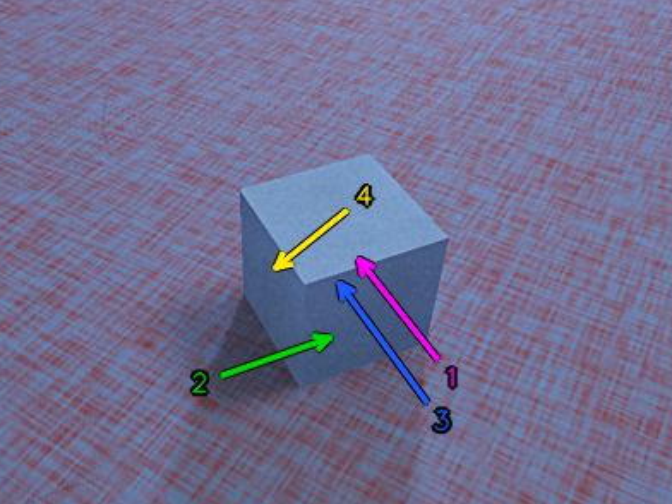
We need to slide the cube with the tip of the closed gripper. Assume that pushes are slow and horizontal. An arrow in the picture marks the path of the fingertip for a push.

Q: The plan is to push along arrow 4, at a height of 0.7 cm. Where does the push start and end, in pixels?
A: From (346, 211) to (276, 267)

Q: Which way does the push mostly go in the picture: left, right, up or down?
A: left

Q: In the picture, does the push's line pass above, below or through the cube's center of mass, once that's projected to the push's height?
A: Above it

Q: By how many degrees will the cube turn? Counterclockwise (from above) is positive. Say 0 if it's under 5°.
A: 28
